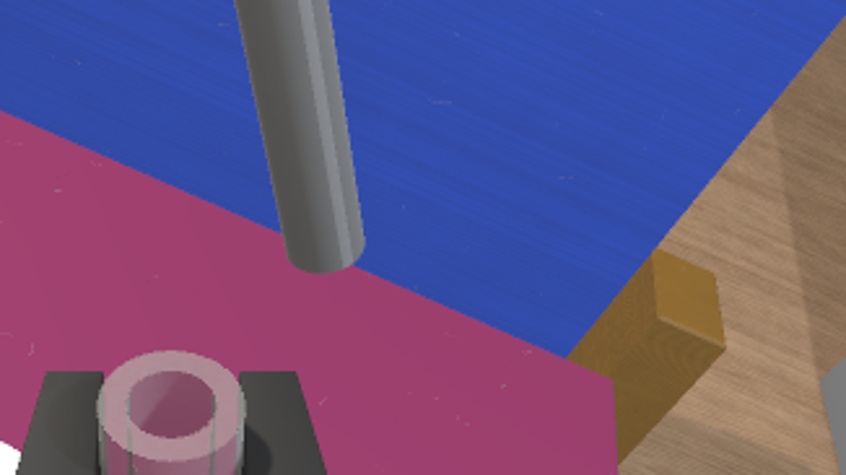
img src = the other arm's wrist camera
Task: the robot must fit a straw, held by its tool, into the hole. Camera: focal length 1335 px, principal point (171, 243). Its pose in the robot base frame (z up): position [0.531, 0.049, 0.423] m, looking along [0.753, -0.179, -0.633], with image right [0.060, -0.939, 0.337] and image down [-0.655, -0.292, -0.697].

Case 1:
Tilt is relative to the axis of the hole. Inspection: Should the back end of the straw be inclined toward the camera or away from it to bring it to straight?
The back end should be inclined 2° away from the camera.

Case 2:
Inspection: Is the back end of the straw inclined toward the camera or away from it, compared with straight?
The back end is inclined 2° toward the camera.

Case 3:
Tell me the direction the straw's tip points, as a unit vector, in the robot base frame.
[0.03, -0.52, -0.85]

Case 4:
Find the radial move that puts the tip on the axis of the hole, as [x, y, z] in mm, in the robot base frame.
[-1.4, 12.0, -4.3]

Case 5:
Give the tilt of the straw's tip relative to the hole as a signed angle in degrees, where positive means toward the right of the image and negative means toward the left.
+12°

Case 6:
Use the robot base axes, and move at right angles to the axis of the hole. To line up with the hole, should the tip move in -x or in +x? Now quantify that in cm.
-x, 0.14 cm

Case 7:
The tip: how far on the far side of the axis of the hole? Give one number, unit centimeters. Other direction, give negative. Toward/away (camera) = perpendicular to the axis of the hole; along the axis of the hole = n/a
0.16

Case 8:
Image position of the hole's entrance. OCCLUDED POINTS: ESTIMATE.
(171, 403)

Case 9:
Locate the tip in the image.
(325, 246)

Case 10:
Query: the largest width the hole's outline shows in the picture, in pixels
90 px

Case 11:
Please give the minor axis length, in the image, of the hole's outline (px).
67 px

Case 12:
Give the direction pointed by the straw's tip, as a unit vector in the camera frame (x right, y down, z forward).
[0.20, 0.73, 0.66]

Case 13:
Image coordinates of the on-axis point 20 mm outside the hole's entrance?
(171, 239)

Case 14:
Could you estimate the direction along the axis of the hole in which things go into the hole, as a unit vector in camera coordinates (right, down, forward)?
[0.00, 0.75, 0.66]

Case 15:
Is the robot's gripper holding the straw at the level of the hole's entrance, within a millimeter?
No

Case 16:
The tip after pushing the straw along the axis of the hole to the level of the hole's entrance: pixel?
(309, 398)

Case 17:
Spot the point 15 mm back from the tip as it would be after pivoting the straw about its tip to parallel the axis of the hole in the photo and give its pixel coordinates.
(339, 97)

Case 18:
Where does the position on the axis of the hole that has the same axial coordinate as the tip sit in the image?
(171, 251)
